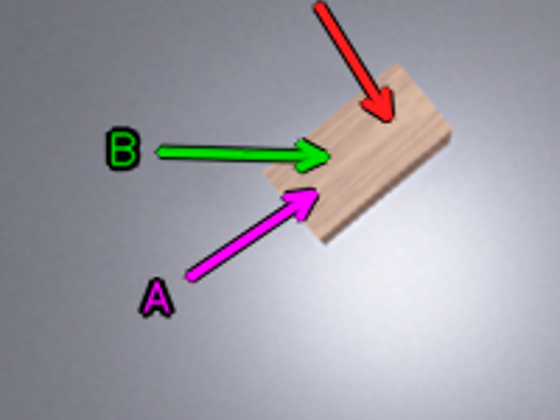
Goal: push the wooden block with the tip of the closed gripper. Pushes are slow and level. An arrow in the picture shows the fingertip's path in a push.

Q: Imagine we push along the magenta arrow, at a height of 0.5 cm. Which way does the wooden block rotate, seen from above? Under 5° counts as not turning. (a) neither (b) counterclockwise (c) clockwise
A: a
